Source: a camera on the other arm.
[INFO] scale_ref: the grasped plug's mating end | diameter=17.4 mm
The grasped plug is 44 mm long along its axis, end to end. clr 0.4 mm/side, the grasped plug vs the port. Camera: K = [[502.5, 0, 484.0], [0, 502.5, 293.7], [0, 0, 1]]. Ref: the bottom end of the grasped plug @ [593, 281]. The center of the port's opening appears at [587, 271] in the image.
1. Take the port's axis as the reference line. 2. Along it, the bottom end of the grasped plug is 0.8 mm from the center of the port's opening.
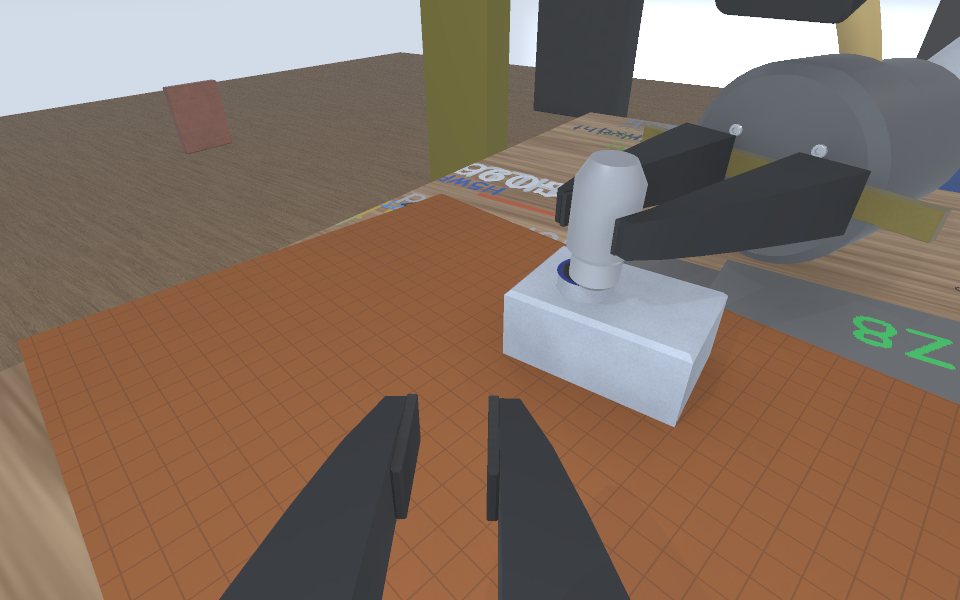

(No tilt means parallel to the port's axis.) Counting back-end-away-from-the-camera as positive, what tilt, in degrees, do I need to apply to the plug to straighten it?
2 degrees
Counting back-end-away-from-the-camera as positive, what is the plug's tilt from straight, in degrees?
-2 degrees
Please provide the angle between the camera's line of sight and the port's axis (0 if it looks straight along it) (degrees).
60°
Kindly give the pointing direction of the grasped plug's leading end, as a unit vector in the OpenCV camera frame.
[-0.02, 0.81, 0.58]
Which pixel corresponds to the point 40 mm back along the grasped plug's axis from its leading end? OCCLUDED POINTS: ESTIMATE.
[612, 171]
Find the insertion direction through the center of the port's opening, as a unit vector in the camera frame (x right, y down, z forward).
[0.00, 0.84, 0.54]
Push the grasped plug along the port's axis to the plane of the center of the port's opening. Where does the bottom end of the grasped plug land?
[592, 283]
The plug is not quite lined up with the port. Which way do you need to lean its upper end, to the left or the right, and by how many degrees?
To the left, 2°
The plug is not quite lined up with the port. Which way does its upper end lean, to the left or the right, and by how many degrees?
To the right, 2°
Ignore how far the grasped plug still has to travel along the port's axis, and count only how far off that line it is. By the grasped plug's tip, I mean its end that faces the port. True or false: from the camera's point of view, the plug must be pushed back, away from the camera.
True
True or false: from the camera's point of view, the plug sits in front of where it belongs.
True
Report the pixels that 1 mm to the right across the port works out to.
2.8
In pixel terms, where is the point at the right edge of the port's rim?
[612, 274]
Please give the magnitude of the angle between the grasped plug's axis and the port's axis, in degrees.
3°
